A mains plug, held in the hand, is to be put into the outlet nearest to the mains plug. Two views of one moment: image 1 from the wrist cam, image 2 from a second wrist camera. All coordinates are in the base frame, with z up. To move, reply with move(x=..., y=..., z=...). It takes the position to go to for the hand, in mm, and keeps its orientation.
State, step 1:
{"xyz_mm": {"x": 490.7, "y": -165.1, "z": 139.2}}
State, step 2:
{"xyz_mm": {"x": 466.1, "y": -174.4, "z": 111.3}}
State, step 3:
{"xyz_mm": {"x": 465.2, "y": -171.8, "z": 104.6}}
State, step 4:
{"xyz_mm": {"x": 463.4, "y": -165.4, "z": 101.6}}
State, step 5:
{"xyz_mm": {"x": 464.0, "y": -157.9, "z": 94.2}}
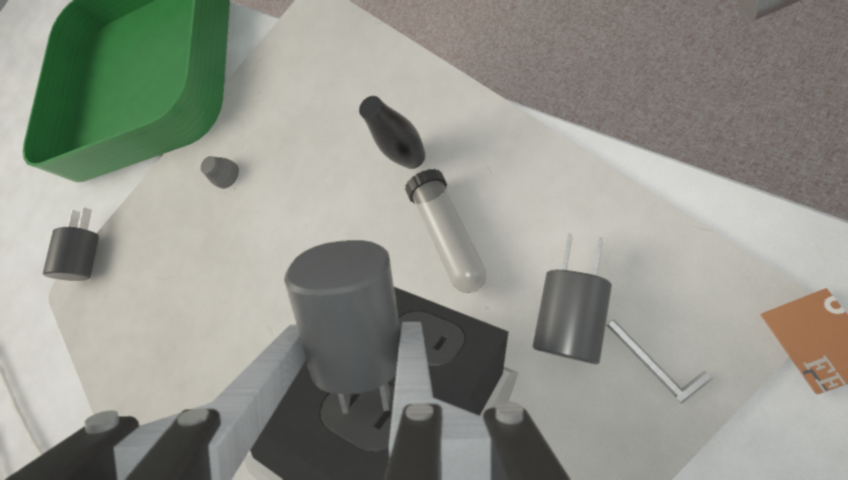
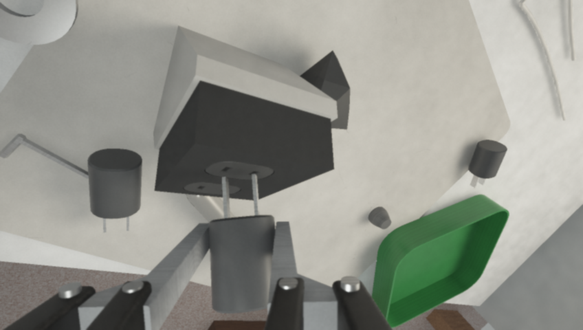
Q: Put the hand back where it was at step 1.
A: move(x=490.7, y=-165.1, z=139.2)
